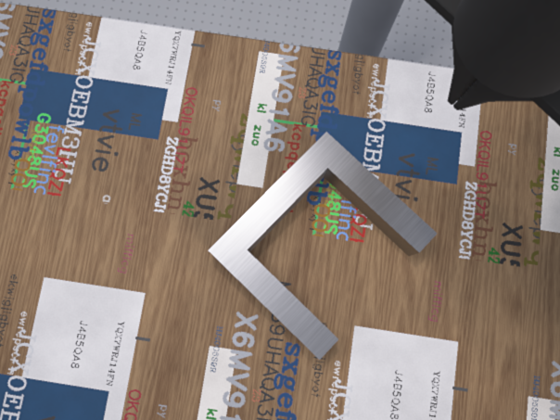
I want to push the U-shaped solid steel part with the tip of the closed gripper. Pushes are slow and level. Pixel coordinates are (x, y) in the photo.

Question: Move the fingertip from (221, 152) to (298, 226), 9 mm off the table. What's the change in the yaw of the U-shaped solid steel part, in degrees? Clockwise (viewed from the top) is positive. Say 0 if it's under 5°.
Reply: 0
